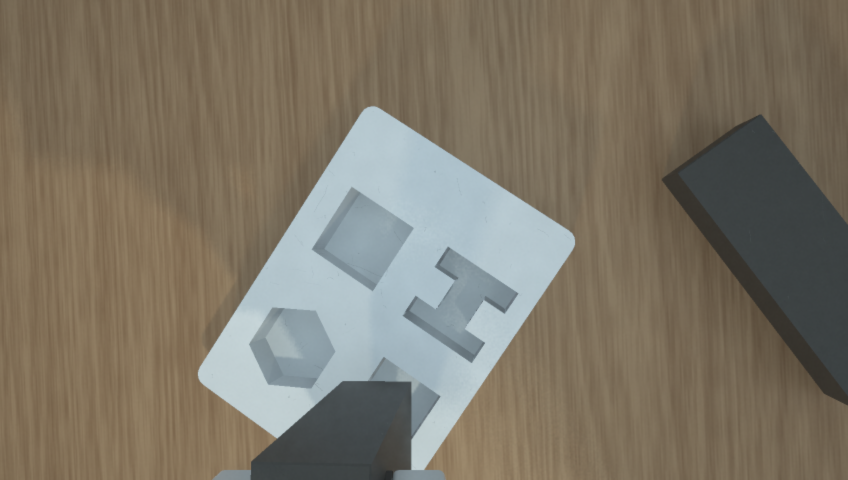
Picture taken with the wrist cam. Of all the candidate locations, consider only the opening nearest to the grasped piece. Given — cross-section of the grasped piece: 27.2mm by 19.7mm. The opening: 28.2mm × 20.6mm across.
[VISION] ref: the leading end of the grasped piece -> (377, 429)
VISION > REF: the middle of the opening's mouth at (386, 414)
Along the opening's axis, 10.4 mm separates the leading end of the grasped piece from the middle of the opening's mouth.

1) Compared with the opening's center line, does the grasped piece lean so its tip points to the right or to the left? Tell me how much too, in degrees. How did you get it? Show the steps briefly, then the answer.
Tip at (377, 429)
30 mm back along its center line: (360, 459)
If it were straight, that would be at (351, 466)
The difference has a component of 8.8 px to the right
At about 4.12 px/mm, that's 8.8 / 4.12 = 2.1 mm
Its rear end leans asin(2.1 / 30) = 4° that way, so its tip points to the left
=> left, 4 degrees
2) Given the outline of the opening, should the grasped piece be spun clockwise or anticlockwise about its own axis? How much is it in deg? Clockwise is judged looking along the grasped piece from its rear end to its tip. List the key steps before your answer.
Across its tip, its midline runs from (342, 428) to (411, 429)
Matched to the opening, that would run from (348, 409) to (405, 449)
So it's rolled about 34° anticlockwise
=> clockwise, 34 degrees
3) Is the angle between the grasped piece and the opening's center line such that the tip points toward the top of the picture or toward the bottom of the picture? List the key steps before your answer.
Tip at (377, 429)
30 mm back along its center line: (360, 459)
If it were straight, that would be at (351, 466)
The difference has a component of 7.0 px toward the top of the picture
At about 4.21 px/mm, that's 7.0 / 4.21 = 1.7 mm
Its rear end leans asin(1.7 / 30) = 3° that way, so its tip points toward the bottom of the picture
=> down
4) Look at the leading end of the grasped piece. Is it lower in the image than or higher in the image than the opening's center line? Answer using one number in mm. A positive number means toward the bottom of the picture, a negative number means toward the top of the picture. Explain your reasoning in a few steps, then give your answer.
Tip at (377, 429), opening at (386, 414)
Gap along the axis ≈ 10.4 mm
Pushed straight in, it lands at (384, 419)
Its miss has a component of 4.4 px toward the bottom of the picture
Scale that way ≈ 3.33 px/mm
Offset = 4.4 / 3.33 = 1.3 mm
=> 1.3
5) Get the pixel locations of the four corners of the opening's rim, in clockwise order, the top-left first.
(383, 356), (440, 396), (389, 473), (333, 432)
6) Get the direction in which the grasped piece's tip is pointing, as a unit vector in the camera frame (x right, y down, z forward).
[0.06, 0.05, 1.00]
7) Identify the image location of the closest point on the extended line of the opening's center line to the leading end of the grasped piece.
(379, 424)
